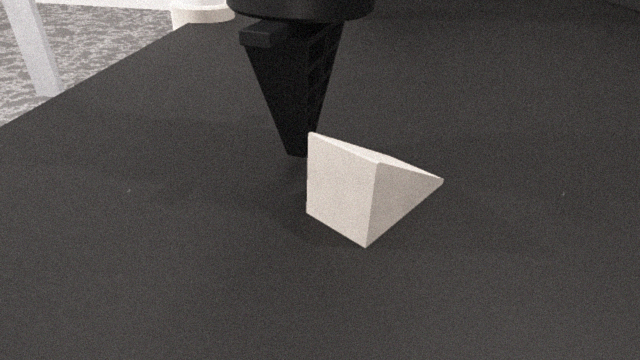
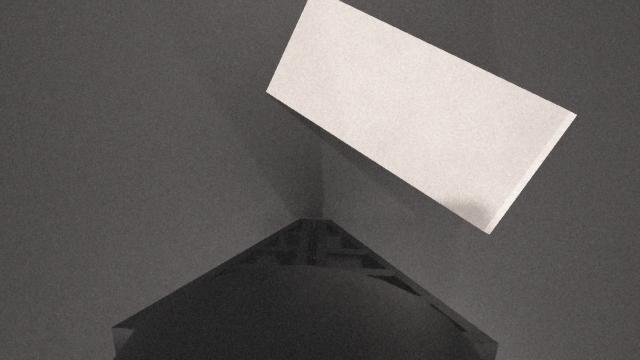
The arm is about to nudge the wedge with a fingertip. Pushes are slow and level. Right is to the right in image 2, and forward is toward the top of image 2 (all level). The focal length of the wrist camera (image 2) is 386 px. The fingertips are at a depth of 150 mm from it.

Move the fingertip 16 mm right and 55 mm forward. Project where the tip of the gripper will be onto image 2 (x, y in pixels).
(361, 86)

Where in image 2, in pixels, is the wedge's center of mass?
(419, 113)

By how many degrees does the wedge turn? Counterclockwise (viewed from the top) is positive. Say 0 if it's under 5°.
-38
